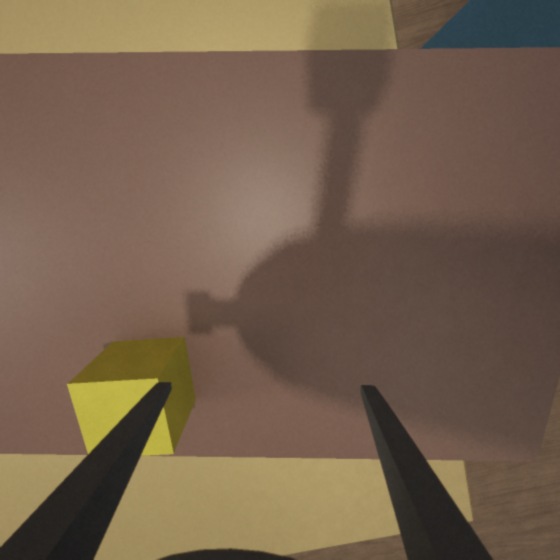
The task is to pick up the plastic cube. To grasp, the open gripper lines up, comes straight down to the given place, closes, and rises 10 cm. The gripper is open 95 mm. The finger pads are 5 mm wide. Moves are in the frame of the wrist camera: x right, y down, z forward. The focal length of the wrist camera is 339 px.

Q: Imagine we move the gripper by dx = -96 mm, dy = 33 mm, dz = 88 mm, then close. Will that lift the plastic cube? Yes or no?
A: Yes

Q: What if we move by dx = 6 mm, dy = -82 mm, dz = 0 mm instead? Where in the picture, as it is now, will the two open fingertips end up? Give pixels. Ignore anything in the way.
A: (184, 223) and (373, 224)

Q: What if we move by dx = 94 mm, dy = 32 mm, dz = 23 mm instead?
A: (348, 429) and (516, 432)
